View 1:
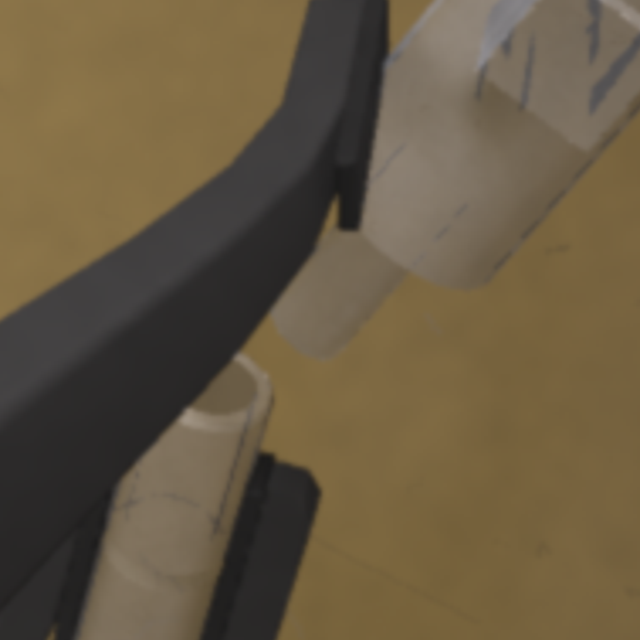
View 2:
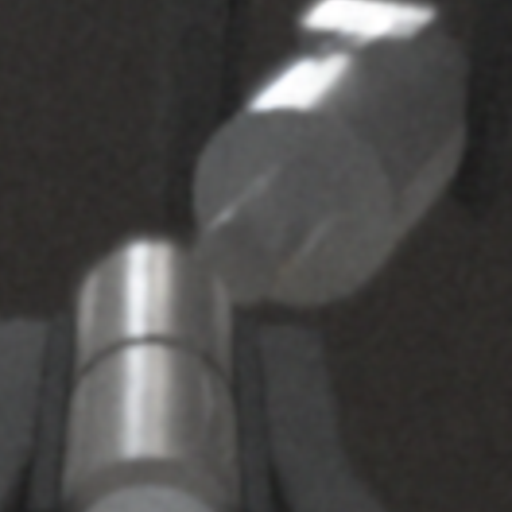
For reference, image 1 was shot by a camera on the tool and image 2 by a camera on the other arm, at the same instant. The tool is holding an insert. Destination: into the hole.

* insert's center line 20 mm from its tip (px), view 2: [316, 180]
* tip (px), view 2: [235, 263]
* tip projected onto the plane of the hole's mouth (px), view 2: [238, 308]
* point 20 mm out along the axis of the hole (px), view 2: [156, 202]
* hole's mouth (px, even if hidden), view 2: [154, 311]
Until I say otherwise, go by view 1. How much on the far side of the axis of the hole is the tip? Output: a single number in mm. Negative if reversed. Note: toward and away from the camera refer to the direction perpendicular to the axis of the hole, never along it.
-1
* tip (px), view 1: [304, 327]
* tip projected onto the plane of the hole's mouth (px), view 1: [280, 406]
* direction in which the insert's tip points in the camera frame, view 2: [-0.38, 0.26, -0.89]
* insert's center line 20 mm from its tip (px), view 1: [461, 143]
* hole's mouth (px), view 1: [211, 382]
